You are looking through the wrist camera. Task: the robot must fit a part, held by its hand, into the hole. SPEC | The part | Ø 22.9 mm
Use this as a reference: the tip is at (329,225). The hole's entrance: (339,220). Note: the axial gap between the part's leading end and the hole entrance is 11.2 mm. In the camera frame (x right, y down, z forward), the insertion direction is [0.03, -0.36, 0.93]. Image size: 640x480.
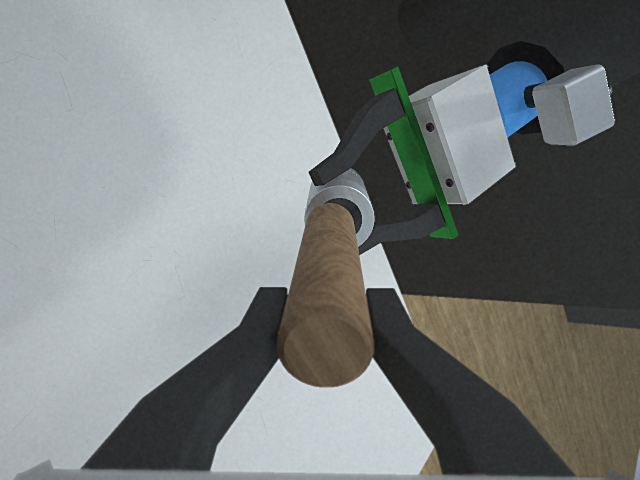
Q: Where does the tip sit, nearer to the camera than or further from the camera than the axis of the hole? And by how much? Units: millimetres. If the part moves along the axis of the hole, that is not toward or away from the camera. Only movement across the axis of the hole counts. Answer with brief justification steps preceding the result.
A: Tip at (329,225), hole at (339,220)
Gap along the axis ≈ 11.2 mm
Pushed straight in, it lands at (330,218)
Its miss has a component of 2.2 px nearer to the camera
Scale that way ≈ 1.9 px/mm
Offset = 2.2 / 1.9 = 1.2 mm
Answer: nearer, 1.2 mm

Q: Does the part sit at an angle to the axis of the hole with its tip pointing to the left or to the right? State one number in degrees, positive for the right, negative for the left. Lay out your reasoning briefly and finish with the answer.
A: Tip at (329,225)
50 mm back along its center line: (328,267)
If it were straight, that would be at (329,271)
The difference has a component of 1.2 px to the left
At about 2.83 px/mm, that's 1.2 / 2.83 = 0.4 mm
Its rear end leans asin(0.4 / 50) = 0° that way
Answer: 0

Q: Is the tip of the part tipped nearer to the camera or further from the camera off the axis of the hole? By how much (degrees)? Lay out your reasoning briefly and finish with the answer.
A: If it were straight, the part would be seen about 19° from end-on
It's seen about 17° from end-on
Its rear end leans 19 - 17 = 2° nearer to the camera, so its tip points further from the camera
Answer: further, 2°

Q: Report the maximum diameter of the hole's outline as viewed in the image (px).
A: 46 px

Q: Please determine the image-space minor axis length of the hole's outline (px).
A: 43 px

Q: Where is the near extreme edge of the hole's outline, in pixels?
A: (338,197)

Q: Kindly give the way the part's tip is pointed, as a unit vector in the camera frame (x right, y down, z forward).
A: [0.04, -0.33, 0.94]

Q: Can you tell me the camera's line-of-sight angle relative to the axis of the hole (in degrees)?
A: 18°

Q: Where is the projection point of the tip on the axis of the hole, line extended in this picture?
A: (339,227)
